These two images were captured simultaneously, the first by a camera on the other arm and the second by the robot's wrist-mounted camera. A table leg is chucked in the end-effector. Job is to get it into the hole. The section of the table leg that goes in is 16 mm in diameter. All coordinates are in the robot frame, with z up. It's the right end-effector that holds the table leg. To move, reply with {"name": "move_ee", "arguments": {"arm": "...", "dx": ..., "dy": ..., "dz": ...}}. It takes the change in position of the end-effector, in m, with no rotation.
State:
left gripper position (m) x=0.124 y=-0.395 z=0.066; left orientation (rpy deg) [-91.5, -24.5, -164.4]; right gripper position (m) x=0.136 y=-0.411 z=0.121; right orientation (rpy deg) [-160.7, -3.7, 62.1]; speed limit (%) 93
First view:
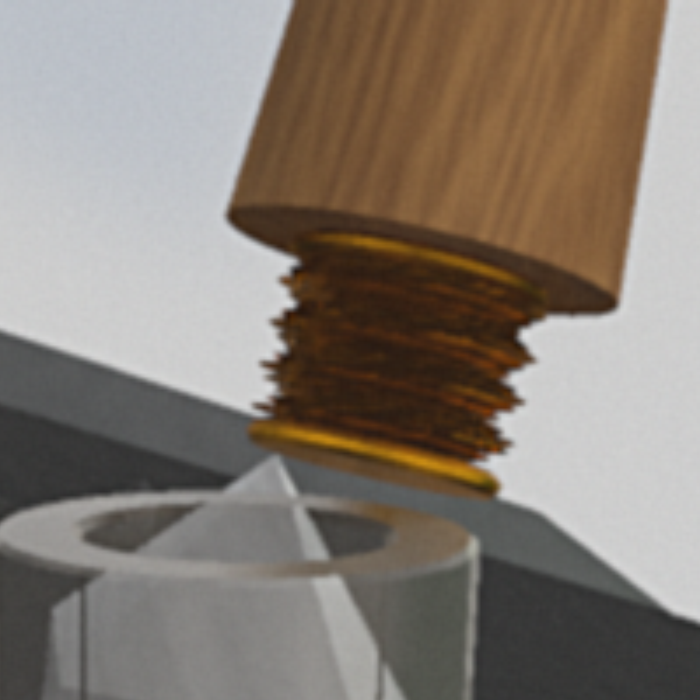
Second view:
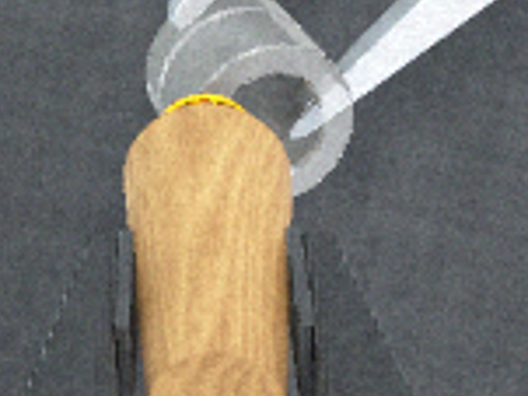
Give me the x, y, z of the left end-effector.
x=0.124 y=-0.395 z=0.066
